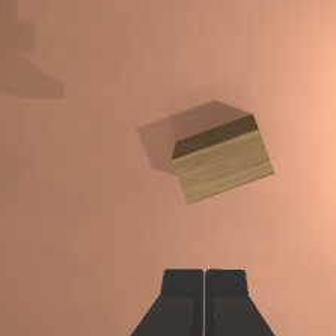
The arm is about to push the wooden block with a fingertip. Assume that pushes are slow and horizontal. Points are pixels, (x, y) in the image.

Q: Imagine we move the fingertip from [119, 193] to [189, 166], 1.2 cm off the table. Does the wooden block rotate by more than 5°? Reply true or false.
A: false
